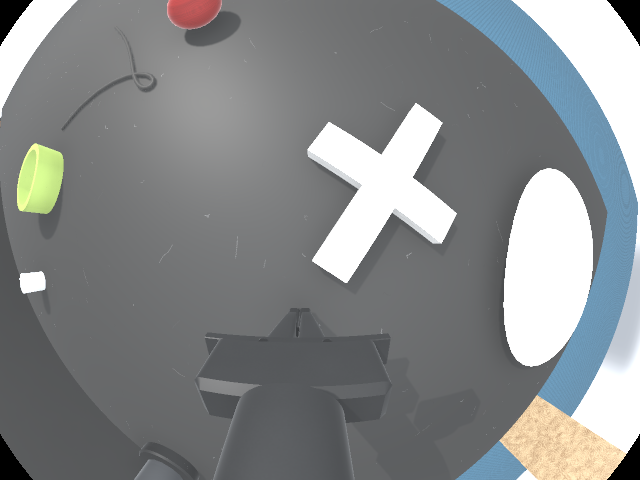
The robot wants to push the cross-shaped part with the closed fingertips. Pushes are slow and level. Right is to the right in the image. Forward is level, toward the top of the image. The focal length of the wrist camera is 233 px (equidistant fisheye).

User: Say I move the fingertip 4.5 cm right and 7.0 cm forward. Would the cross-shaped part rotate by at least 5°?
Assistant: No
